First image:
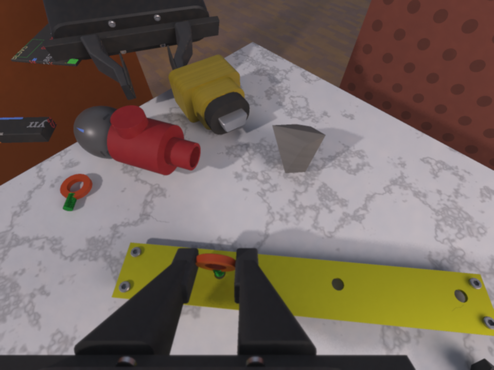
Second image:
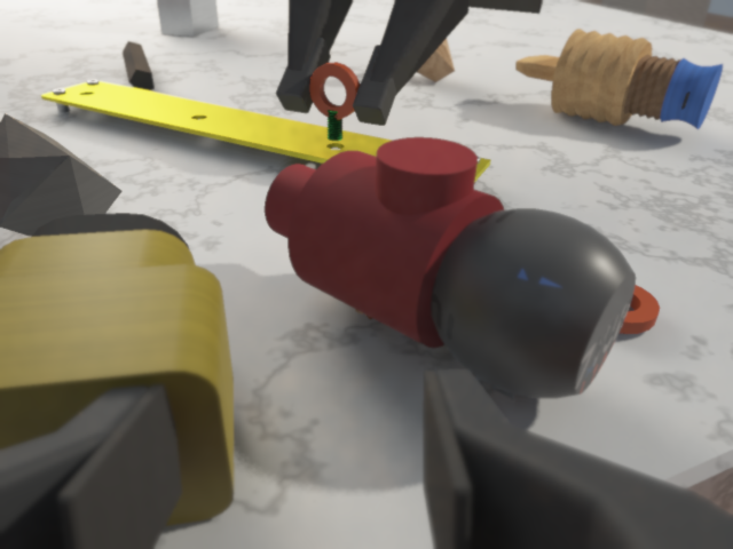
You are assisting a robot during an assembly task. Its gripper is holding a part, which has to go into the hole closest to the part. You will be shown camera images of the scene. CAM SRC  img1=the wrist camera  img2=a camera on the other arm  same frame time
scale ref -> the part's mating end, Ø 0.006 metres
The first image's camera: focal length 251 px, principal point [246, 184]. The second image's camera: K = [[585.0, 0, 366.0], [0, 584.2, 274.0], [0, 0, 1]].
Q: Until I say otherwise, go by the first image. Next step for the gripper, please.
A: It's lined up and straight, so guide it straight in.
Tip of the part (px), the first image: [219, 271]
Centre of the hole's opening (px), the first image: [219, 272]
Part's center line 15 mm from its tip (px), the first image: [216, 264]
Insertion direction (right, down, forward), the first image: [0.00, 0.52, 0.85]
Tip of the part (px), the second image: [335, 138]
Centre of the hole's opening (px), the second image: [335, 146]
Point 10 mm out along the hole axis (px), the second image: [335, 119]
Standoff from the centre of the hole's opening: 2.9 mm
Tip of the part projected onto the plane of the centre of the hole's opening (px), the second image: [335, 146]
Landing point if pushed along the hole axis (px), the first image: [219, 272]
